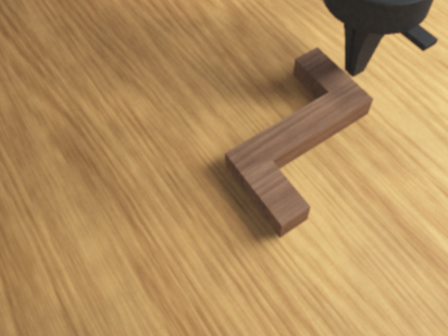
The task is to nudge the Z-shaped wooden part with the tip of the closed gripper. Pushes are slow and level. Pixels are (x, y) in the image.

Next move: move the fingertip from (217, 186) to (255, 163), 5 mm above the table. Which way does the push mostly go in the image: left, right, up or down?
right

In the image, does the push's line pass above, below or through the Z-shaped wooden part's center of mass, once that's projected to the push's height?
Through it

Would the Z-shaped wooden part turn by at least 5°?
No.
